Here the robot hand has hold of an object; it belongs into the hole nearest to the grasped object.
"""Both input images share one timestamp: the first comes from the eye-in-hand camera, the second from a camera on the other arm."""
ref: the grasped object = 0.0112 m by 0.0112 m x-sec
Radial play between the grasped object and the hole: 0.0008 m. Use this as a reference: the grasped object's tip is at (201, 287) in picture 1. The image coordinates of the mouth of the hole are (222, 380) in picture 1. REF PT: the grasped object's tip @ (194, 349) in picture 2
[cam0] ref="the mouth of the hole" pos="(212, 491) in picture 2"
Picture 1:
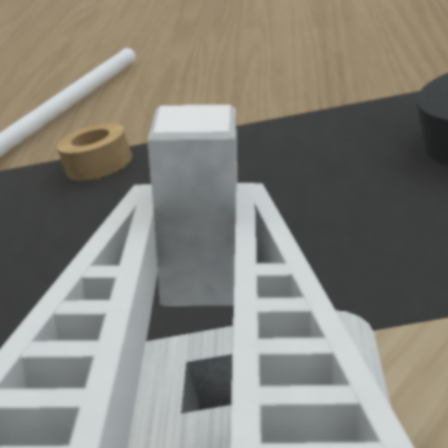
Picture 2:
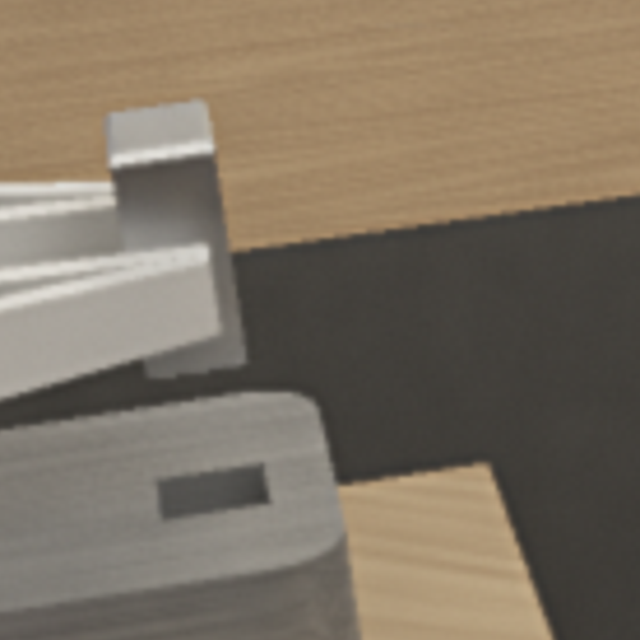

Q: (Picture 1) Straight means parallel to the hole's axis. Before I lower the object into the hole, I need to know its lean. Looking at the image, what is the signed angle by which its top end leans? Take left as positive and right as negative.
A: -11°
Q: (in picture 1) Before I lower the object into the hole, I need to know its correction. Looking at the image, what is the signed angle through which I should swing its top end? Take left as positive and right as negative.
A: 11°
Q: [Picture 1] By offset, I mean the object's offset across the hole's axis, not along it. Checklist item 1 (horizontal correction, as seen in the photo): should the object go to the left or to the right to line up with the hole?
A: Left
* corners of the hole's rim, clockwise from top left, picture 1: (185, 361), (260, 348), (262, 400), (180, 414)
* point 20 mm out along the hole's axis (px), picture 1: (191, 275)
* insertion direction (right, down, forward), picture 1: [0.21, 0.86, 0.46]
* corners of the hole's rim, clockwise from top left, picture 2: (155, 479), (263, 463), (270, 503), (159, 521)
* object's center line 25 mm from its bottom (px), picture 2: (160, 144)
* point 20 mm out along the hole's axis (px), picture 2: (184, 324)
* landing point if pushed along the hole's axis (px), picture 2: (218, 493)
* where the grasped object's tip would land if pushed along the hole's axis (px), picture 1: (227, 376)
